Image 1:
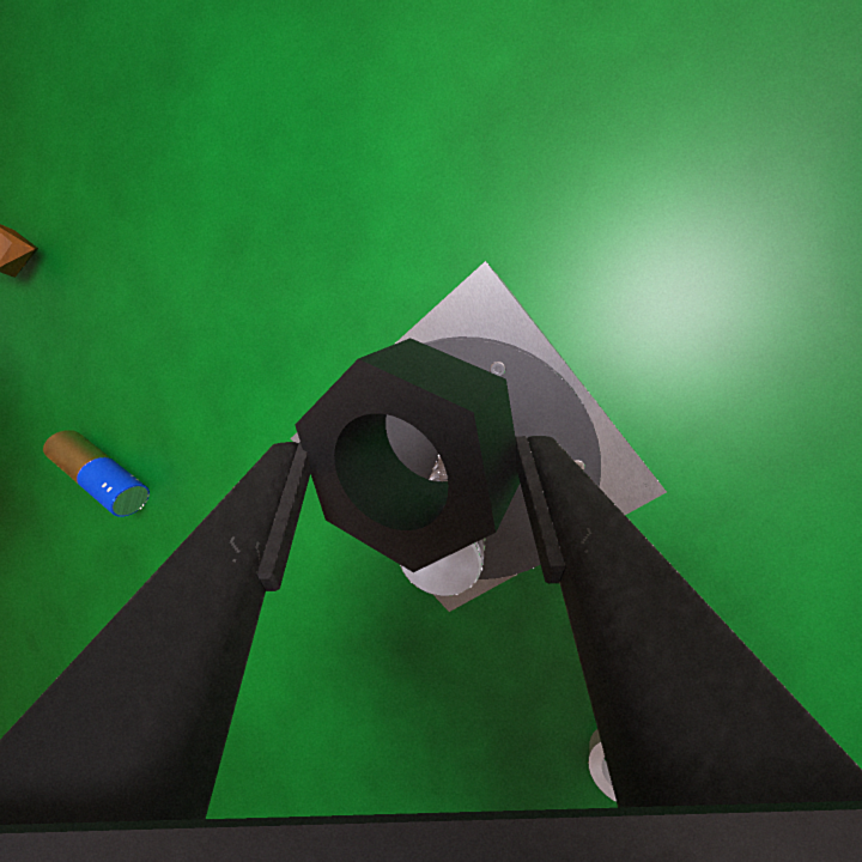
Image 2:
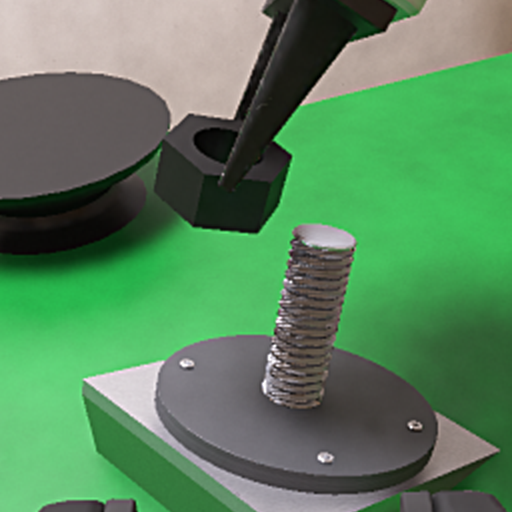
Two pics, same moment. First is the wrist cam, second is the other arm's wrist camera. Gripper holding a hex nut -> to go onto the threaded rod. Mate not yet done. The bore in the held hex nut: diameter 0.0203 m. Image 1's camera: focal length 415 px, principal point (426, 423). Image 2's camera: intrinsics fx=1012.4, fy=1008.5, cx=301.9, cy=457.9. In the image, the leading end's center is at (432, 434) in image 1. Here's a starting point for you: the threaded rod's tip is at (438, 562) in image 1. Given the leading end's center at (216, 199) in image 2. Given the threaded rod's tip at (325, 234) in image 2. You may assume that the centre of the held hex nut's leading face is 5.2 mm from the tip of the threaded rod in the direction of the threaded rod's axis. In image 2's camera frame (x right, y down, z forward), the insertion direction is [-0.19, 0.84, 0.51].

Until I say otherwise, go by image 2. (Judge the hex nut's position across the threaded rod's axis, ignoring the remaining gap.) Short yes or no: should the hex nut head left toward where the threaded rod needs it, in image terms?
No

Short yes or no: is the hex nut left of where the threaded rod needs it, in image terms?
Yes

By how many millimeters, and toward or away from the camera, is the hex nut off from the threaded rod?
3.5 mm toward the camera.

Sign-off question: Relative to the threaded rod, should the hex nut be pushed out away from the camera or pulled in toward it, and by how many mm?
Out away from the camera, 3.5 mm

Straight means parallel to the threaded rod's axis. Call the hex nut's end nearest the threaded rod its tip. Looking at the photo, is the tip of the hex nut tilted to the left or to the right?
To the left.

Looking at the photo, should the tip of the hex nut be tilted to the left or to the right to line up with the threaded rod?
To the right.

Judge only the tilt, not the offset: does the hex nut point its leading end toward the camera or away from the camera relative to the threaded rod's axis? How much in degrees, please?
away, 13°

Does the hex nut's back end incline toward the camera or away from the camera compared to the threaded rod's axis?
toward
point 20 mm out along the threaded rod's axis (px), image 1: (420, 631)
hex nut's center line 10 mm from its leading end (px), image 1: (408, 455)
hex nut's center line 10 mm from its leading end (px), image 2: (224, 169)
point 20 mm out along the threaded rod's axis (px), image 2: (339, 168)
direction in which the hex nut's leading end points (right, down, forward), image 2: [-0.26, 0.69, 0.68]
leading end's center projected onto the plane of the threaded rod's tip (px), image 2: (214, 217)
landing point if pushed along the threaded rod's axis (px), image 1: (437, 425)

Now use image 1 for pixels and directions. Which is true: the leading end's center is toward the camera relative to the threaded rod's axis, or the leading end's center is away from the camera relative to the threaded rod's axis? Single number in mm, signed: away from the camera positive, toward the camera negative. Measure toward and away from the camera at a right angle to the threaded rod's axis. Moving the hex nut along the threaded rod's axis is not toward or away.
-31.4

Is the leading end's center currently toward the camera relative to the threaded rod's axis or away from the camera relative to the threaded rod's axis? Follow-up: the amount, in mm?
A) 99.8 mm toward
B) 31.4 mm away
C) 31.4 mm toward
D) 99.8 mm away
C
